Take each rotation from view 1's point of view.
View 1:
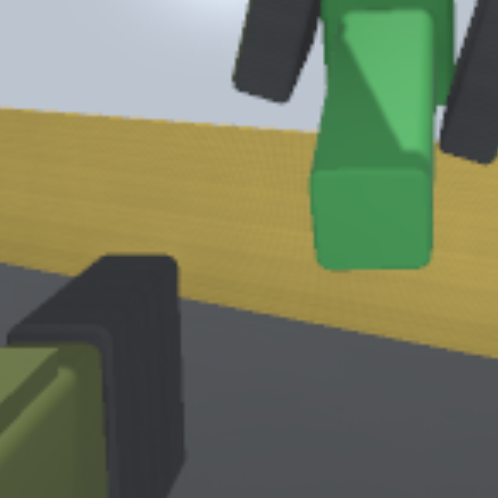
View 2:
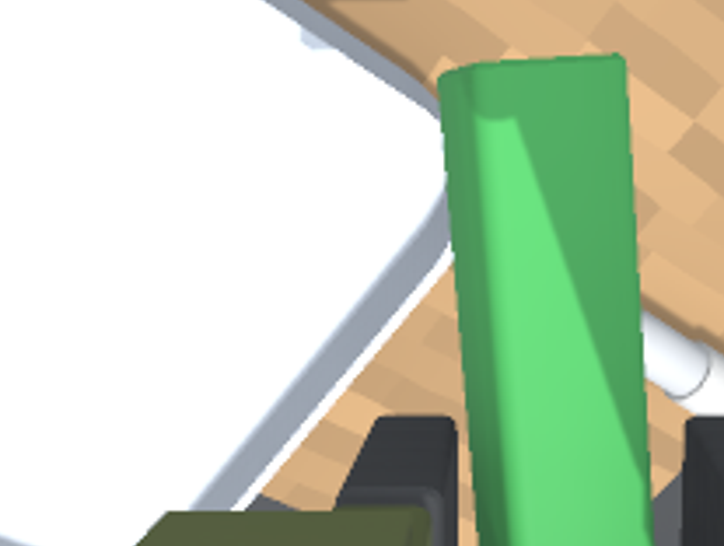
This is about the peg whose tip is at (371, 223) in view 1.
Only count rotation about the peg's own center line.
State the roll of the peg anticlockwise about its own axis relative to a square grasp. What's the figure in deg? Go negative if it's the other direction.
18
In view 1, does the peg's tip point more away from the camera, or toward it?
toward
